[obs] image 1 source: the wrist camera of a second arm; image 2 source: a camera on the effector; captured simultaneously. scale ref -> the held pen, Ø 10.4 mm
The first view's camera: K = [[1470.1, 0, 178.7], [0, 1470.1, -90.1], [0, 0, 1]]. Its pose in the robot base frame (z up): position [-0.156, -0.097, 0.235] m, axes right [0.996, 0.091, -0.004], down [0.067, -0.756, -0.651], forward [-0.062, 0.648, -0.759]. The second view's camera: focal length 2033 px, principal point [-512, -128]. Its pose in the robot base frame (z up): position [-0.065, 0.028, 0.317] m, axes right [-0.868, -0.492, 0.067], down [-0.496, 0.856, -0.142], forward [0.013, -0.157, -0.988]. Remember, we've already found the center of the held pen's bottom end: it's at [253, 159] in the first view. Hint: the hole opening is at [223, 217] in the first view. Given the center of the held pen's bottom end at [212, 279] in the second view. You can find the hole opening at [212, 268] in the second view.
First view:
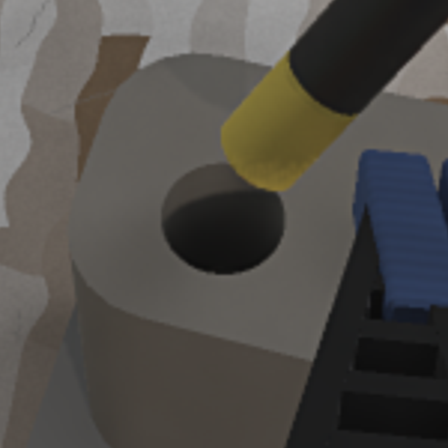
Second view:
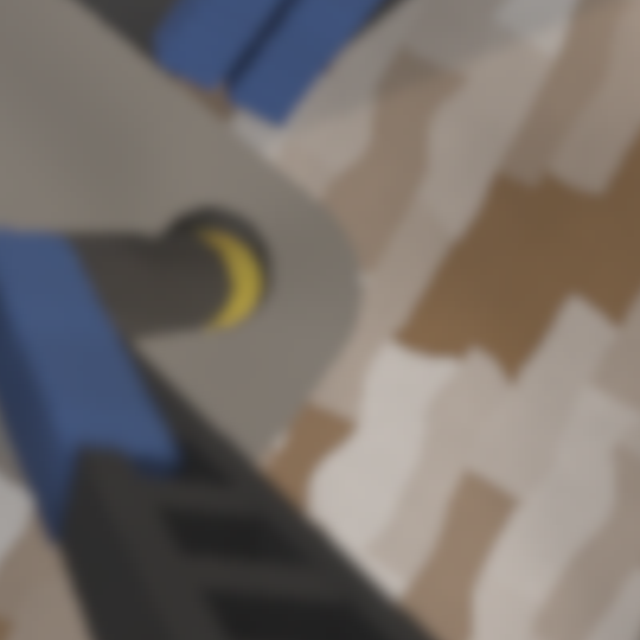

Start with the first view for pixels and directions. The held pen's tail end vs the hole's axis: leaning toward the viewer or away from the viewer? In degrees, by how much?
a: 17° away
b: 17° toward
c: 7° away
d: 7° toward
a
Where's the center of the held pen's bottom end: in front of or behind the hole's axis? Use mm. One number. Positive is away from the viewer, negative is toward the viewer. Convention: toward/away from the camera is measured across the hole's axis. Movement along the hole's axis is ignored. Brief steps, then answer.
The first view: leading end at [253, 159], hole at [223, 217]
The second view: leading end at [212, 279], hole at [212, 268]
Let g be the gap along the axis, d the offset away from the first view's camera, and s the offset to the right in the first view
s ≈ 3.2 mm
In the first view it looks 6.7 mm out along the axis: 0.48 g + 0.88 d - 0.02 s = 6.7
In the second view it looks 0.0 mm out along the axis: 0.4 g - 0.34 d - 0.85 s = 0.0
Solving: g = 9.1 mm, d = 2.7 mm
Answer: 2.7
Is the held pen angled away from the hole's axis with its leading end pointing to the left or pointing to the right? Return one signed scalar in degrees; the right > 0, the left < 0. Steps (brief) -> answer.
Leading end at [253, 159]
20 mm back along its center line: [357, 45]
If it were straight, that would be at [260, 58]
The difference has a component of 98.2 px to the right
At about 9.51 px/mm, that's 98.2 / 9.51 = 10.3 mm
Its tail end leans asin(10.3 / 20) = 31° that way, so its leading end points to the left
Answer: -31
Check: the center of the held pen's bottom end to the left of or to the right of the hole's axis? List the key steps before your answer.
Leading end at [253, 159], hole at [223, 217]
Gap along the axis ≈ 9.1 mm
Pushed straight in, it lands at [251, 199]
Its miss has a component of 26.9 px to the right
Scale that way ≈ 8.47 px/mm
Offset = 26.9 / 8.47 = 3.2 mm
Answer: Right
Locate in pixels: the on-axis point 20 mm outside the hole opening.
[226, 125]
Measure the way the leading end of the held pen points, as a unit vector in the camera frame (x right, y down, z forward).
[-0.53, 0.69, 0.49]
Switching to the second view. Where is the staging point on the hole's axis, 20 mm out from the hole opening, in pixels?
[290, 277]
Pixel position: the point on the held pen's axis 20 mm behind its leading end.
[171, 282]
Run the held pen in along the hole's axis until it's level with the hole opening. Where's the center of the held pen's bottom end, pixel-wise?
[179, 275]
